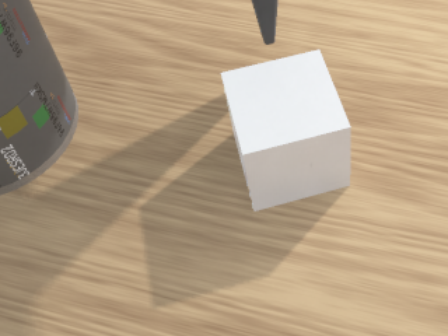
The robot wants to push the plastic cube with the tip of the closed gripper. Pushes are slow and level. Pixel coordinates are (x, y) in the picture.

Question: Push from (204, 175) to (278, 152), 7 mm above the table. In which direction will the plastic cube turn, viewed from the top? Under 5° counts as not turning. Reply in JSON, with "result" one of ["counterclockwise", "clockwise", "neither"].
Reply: {"result": "neither"}
